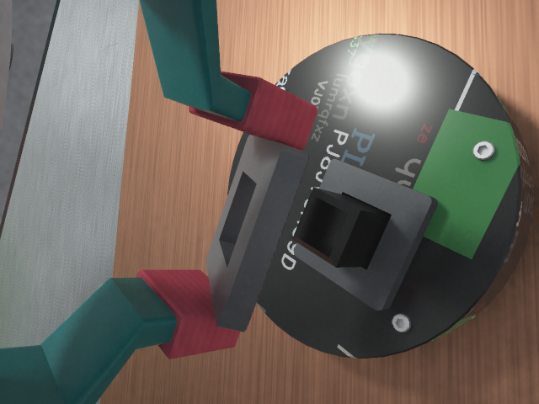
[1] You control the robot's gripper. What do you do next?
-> Swing the gripped collar's rear end 10° down in the image and 31° closer to the camera, pivoting on its leading end. Twist it 3° clockwise, as seen from its rear end. Move the gripped collar 1 mm up in the image. Then push it straight on.
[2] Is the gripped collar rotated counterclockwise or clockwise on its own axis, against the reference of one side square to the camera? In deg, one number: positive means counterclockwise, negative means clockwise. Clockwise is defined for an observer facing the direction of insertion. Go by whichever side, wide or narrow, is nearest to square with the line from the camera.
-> -12
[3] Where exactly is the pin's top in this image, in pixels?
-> (320, 225)
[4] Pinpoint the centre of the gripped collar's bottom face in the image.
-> (258, 221)
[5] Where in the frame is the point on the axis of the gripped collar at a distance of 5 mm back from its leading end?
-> (238, 215)
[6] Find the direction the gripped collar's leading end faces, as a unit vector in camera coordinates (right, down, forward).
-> [0.92, 0.29, 0.26]
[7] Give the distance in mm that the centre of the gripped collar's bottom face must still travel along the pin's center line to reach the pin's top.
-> 25 mm
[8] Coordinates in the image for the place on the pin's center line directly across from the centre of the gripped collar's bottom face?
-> (259, 217)
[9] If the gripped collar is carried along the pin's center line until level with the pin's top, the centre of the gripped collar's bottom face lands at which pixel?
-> (319, 228)
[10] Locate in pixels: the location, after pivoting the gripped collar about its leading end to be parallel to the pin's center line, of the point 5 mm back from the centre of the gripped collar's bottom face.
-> (243, 220)
